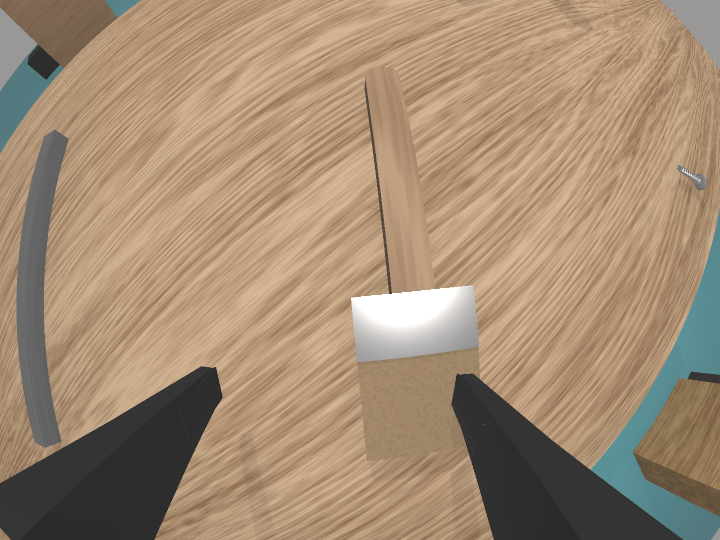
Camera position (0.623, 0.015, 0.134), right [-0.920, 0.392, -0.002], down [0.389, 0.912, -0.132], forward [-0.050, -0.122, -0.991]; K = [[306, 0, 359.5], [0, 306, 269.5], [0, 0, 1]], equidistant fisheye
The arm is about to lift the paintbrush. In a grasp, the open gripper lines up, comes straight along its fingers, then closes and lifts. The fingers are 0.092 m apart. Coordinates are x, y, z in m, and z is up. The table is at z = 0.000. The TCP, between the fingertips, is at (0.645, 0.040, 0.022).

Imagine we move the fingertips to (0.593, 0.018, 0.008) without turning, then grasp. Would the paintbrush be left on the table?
No.
